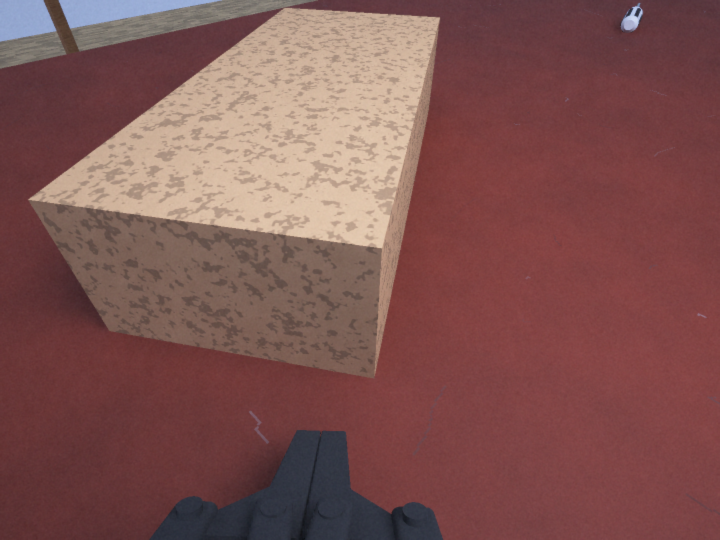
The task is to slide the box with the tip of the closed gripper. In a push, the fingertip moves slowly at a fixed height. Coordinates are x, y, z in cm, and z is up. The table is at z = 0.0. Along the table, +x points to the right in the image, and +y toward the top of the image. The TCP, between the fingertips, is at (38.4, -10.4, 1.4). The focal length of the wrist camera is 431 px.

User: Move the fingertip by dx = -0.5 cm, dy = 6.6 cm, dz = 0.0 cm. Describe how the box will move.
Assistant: It slides along with almost no turn.

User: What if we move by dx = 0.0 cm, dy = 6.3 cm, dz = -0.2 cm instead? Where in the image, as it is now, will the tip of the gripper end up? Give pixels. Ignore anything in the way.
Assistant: (332, 282)

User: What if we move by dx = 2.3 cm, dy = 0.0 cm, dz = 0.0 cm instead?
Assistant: (411, 450)

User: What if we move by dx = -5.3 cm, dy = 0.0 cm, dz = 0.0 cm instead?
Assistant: (114, 449)
